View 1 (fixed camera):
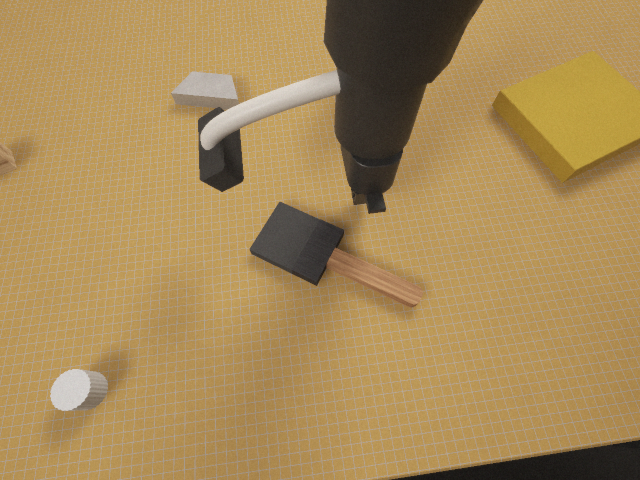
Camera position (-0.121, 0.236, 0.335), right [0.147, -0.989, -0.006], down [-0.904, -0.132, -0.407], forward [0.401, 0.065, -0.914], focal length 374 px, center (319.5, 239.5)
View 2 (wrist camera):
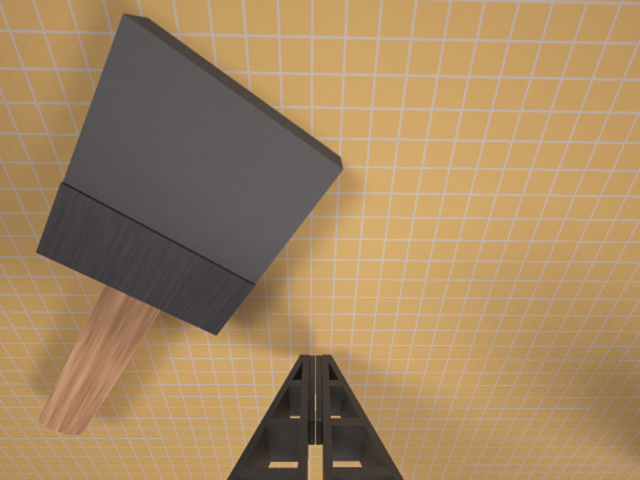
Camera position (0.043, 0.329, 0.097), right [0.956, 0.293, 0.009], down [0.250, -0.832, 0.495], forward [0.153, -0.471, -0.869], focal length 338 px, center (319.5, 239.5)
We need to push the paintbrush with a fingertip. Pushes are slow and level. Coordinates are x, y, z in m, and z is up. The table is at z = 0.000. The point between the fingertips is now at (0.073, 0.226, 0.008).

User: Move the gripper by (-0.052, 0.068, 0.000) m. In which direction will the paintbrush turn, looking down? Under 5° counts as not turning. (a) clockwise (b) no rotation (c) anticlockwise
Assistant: c
